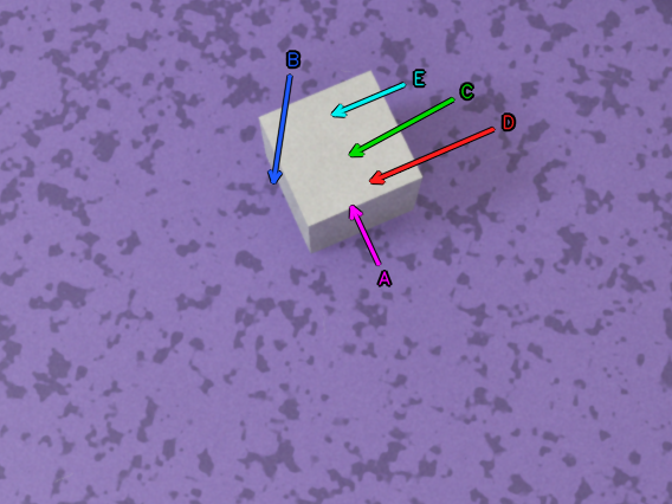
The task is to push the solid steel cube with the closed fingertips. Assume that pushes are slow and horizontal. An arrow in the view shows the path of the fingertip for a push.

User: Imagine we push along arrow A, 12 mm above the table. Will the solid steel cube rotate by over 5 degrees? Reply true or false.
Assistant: false
